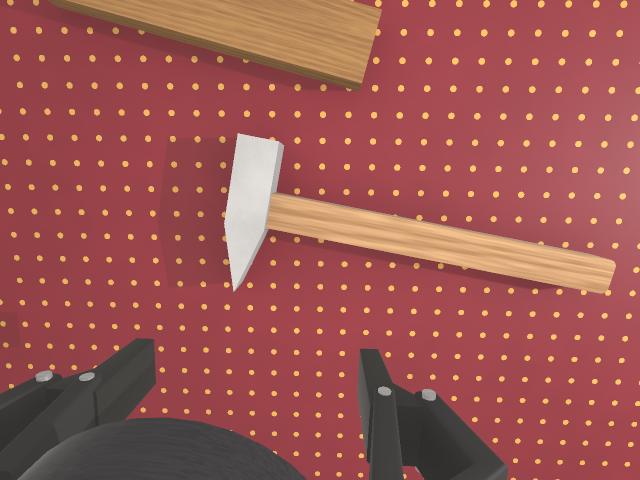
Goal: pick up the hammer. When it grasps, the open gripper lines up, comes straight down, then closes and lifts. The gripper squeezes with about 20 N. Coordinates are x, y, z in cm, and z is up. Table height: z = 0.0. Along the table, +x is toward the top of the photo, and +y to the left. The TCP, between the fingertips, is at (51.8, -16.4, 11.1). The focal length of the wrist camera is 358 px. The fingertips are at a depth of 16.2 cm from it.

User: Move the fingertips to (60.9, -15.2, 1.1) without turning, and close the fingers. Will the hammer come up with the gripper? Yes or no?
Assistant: Yes

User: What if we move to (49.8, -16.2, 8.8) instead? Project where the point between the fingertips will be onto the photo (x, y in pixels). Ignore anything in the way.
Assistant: (261, 379)

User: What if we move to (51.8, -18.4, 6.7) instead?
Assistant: (306, 327)
